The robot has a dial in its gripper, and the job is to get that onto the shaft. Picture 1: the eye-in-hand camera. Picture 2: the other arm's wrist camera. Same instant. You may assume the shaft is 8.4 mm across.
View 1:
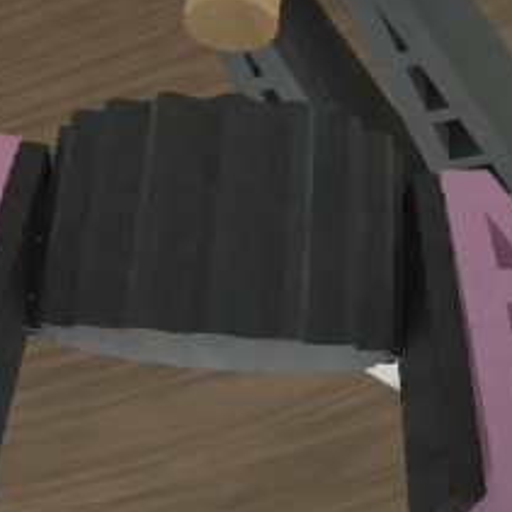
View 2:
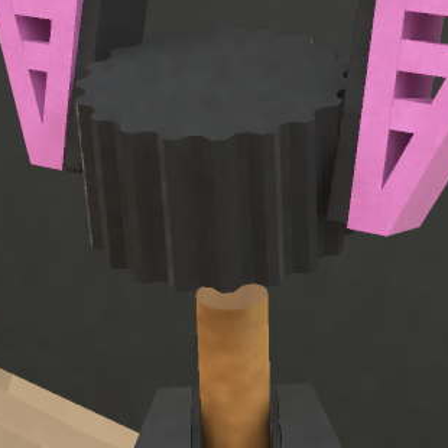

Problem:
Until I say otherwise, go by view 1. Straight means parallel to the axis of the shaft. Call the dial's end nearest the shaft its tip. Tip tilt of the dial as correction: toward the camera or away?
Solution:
As correction, the tip should be tilted 7° away from the camera.

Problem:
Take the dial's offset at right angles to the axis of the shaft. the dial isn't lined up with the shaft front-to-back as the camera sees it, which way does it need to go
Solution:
forward, toward the camera

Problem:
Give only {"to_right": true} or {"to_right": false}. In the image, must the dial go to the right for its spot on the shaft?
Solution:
{"to_right": false}

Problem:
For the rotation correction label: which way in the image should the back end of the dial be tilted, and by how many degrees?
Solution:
Left, 2°

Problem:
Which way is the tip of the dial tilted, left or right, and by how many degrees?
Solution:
Left, 2 degrees

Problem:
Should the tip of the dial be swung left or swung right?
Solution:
It should be swung right.
